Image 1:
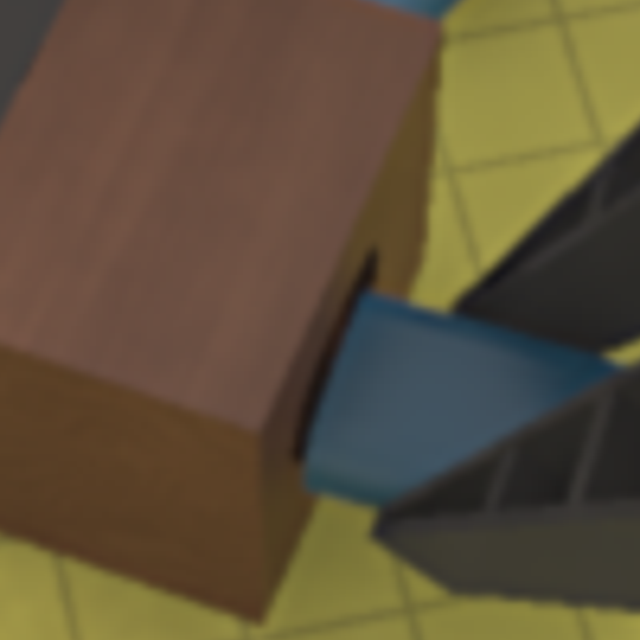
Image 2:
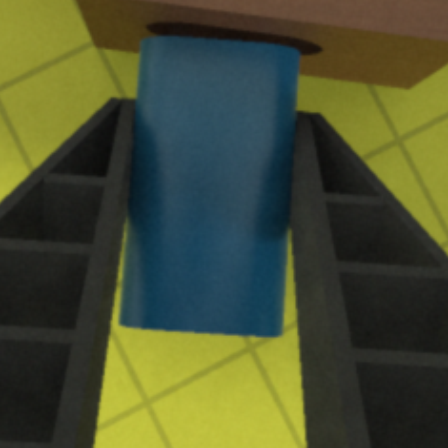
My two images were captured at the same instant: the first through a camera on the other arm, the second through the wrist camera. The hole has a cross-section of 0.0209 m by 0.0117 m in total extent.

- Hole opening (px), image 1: (336, 356)
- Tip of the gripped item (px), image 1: (337, 391)
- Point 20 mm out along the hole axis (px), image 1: (553, 430)
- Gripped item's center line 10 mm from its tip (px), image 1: (446, 422)
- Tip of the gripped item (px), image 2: (220, 48)
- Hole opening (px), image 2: (234, 39)
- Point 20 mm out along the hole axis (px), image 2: (212, 209)
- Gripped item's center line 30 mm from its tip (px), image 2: (202, 302)
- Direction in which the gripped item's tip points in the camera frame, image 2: [0.07, -0.99, 0.13]
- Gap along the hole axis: 1 mm
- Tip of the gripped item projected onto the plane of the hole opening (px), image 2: (221, 42)
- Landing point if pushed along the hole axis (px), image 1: (329, 388)
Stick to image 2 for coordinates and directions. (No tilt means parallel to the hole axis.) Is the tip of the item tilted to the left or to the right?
The tip is tilted to the left.
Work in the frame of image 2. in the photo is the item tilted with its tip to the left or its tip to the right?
left
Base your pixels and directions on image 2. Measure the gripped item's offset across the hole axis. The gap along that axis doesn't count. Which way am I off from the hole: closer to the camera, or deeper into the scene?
Deeper into the scene.
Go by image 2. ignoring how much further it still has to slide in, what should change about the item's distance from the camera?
make it closer
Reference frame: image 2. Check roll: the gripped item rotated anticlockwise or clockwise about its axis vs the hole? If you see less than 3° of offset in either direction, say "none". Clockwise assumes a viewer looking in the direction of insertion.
none
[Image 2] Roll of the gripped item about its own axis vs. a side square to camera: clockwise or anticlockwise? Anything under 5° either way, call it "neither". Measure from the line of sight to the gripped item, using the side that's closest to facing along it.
neither
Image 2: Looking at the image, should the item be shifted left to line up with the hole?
No
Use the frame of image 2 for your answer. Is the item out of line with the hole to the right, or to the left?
left
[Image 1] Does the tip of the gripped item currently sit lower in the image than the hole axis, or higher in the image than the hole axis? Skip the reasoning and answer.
Lower
